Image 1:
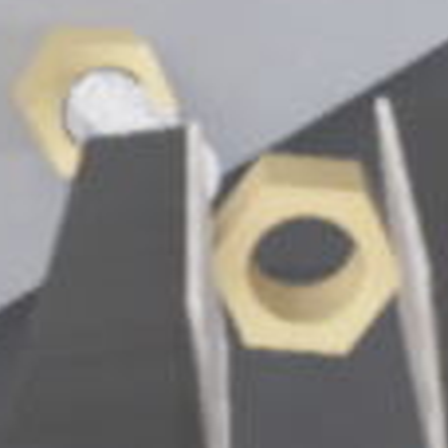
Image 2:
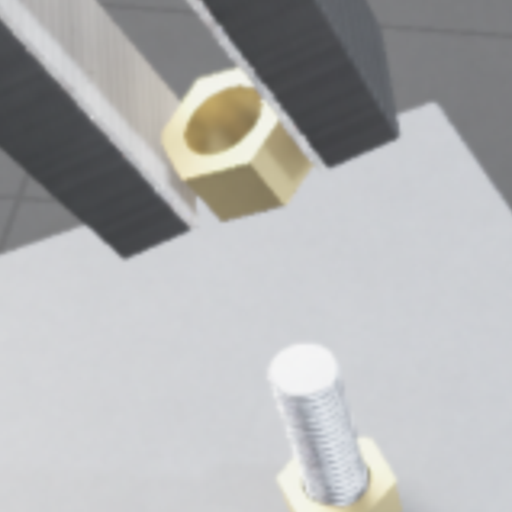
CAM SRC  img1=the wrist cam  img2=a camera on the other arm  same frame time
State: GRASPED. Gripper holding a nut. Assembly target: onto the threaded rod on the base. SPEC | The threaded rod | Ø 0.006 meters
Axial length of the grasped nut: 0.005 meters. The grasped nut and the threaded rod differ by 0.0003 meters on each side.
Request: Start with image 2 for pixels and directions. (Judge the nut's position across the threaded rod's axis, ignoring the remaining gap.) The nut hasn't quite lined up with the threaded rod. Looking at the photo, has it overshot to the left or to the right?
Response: It has overshot to the right.

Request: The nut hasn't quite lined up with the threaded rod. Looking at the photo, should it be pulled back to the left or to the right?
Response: It should be pulled back to the left.

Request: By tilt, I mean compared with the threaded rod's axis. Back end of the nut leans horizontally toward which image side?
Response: Left

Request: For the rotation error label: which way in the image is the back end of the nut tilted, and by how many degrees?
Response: Left, 20.0°

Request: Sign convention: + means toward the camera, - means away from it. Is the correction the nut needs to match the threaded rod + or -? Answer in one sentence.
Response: The correction is +.

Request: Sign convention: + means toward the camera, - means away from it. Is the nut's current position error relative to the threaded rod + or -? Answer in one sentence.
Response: The error is -.
